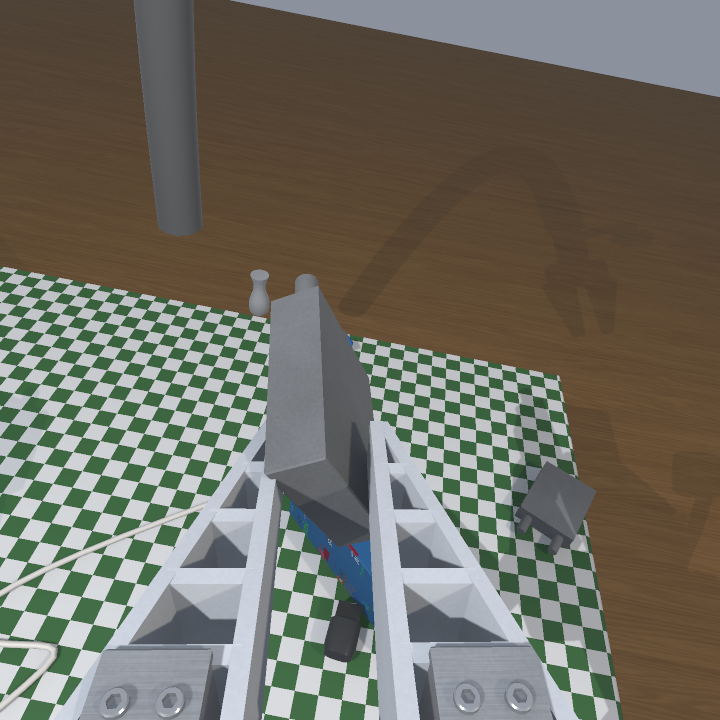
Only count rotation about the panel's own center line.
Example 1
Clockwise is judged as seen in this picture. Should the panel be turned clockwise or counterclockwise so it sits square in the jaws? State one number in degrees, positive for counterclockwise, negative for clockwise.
-23
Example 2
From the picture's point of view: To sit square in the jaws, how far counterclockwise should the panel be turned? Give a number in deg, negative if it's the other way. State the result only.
-23
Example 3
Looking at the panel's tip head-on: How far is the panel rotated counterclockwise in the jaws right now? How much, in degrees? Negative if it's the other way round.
-23
